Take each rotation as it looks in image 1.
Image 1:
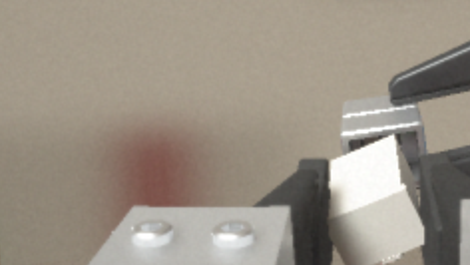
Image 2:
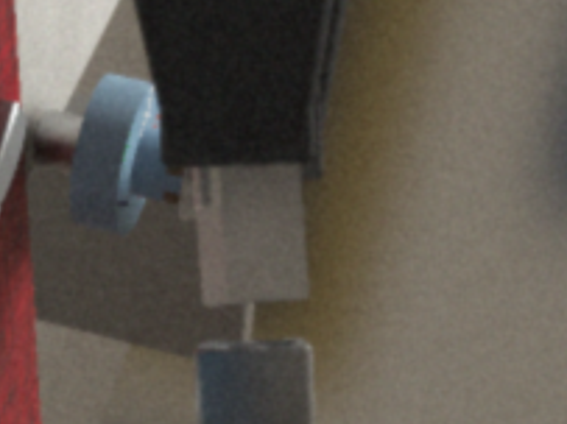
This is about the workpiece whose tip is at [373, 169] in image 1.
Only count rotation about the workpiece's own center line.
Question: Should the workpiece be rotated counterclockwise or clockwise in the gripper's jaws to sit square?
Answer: clockwise
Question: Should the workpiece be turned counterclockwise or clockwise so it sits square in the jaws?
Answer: clockwise
